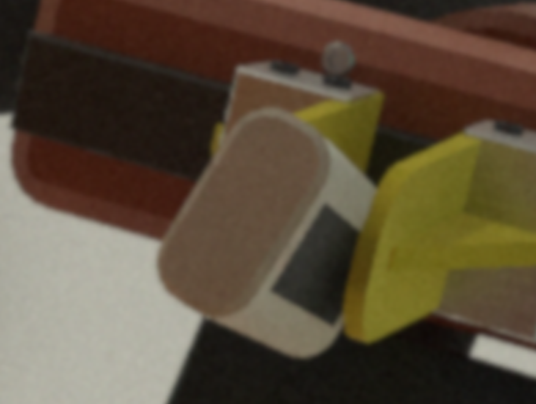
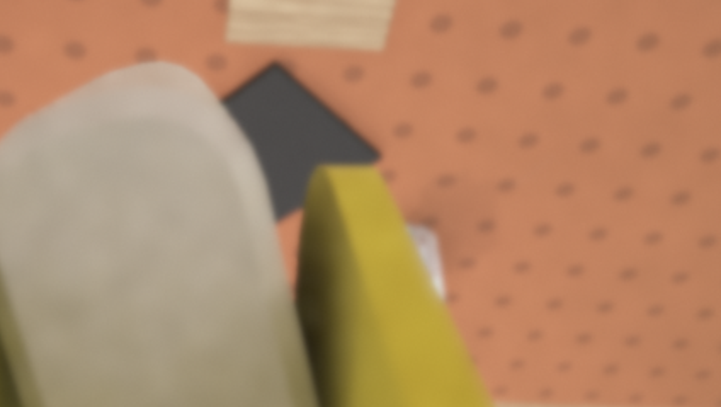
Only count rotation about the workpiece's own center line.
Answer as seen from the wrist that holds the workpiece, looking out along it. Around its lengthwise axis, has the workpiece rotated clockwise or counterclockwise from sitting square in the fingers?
Counterclockwise
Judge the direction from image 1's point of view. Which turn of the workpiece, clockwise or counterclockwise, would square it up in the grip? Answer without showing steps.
Counterclockwise
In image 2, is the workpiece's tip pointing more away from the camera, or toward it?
Away
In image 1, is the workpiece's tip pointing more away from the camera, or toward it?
Toward
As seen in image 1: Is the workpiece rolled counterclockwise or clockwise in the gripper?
Clockwise
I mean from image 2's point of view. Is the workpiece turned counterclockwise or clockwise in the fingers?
Counterclockwise
